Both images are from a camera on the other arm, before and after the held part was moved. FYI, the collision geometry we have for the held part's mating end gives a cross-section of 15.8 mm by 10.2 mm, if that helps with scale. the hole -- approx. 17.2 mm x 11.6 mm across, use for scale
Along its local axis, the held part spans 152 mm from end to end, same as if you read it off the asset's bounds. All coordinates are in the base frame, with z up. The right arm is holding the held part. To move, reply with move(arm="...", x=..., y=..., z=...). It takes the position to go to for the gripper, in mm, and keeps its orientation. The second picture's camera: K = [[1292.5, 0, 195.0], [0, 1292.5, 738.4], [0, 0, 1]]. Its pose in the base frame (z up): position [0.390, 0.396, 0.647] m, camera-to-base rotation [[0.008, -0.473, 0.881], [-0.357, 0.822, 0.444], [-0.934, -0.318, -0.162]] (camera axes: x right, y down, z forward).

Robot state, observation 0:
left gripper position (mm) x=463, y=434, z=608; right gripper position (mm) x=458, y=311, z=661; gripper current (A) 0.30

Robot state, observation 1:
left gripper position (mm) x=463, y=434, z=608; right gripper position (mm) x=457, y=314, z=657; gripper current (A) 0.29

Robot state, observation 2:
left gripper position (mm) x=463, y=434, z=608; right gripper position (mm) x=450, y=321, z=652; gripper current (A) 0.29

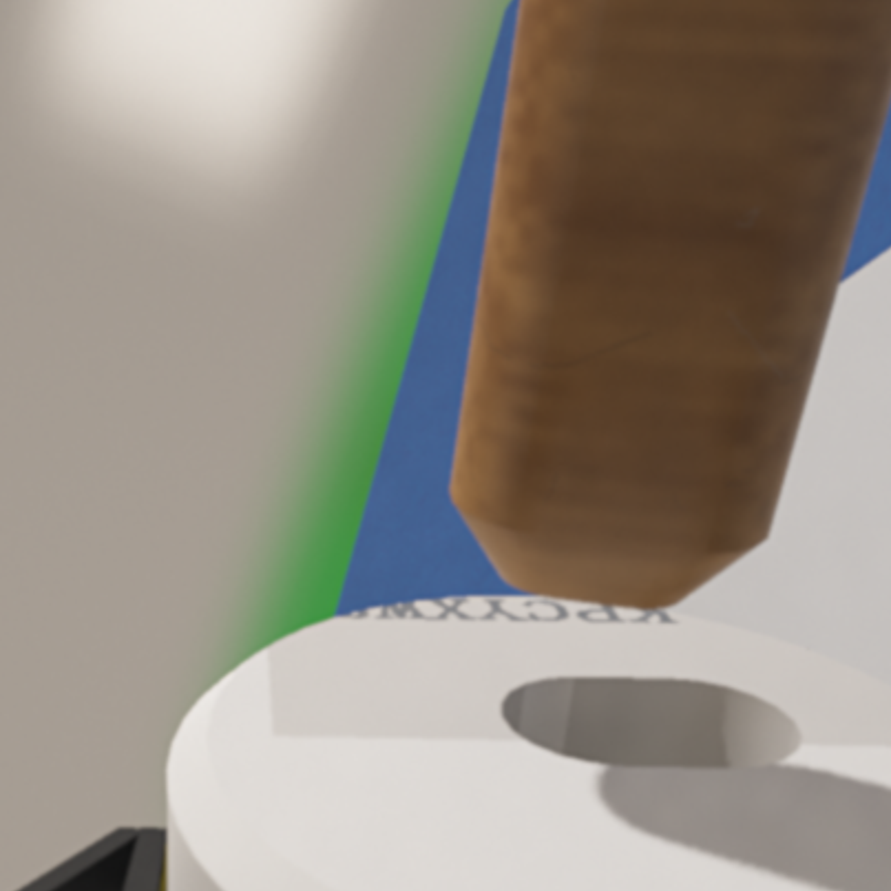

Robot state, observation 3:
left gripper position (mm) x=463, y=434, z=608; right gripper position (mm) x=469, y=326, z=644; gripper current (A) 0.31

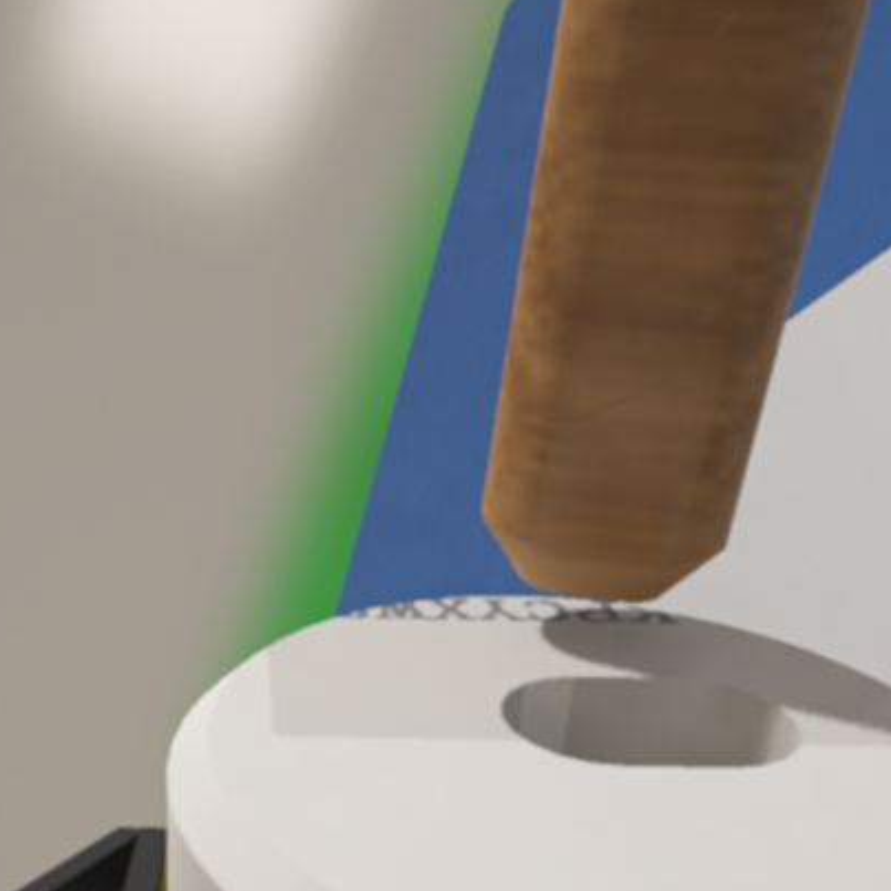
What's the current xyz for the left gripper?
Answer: x=463, y=434, z=608

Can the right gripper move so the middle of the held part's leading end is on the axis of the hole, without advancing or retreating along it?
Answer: move(arm="right", x=455, y=326, z=644)
